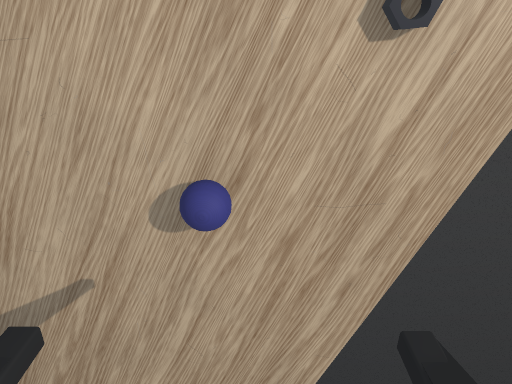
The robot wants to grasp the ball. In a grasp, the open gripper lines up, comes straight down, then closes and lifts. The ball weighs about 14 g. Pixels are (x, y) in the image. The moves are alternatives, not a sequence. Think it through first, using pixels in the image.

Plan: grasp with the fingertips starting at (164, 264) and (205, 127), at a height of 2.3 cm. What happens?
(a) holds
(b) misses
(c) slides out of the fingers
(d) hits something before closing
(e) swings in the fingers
Way in: clear.
The fingers overlap it by 0.6 cm from their tips.
They meet a corner or a slope.
That's too steep for friction to hold.
Answer: c

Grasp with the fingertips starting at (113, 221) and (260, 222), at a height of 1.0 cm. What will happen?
Way in: clear.
The fingers overlap it by 1.7 cm from their tips.
They only catch its edge, so the first finger pushes it aside.
Answer: A finger catches its edge, and pushes it aside.
